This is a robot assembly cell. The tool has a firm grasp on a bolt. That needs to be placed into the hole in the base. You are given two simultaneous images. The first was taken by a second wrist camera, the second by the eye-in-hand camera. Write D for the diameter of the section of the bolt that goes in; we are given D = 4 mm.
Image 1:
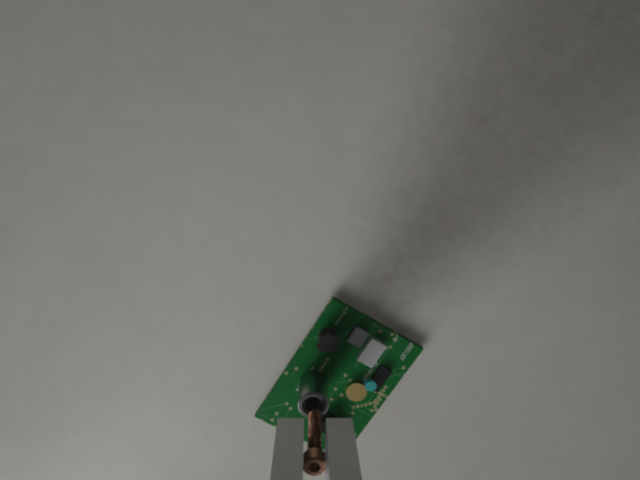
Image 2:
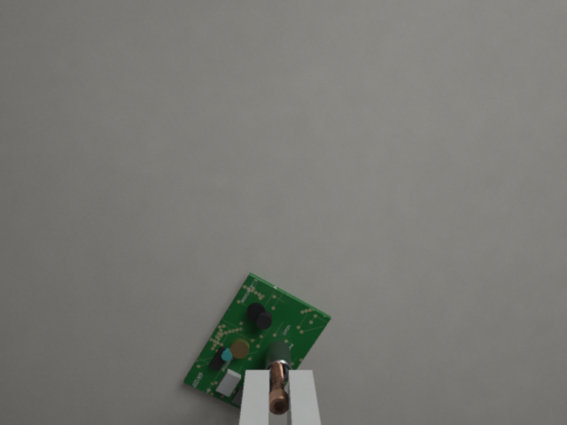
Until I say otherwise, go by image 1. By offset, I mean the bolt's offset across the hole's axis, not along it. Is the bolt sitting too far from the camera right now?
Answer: Yes
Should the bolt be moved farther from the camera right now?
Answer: No
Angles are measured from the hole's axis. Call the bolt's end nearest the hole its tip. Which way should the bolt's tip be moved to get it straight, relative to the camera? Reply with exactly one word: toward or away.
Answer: away
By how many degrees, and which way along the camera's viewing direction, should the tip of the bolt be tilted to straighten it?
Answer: 2° away from the camera
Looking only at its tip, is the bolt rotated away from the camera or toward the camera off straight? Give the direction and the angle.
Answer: Toward the camera, 2°
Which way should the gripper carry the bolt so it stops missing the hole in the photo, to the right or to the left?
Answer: It should carry it to the left.
